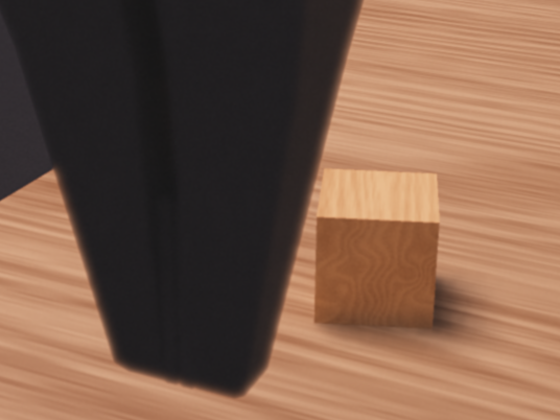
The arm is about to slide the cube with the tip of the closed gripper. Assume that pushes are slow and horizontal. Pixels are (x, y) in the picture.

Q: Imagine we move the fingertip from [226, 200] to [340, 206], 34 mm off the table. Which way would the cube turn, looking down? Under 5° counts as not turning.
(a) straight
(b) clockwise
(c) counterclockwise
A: a

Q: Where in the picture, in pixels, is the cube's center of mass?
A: [376, 246]

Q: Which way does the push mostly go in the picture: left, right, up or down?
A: right
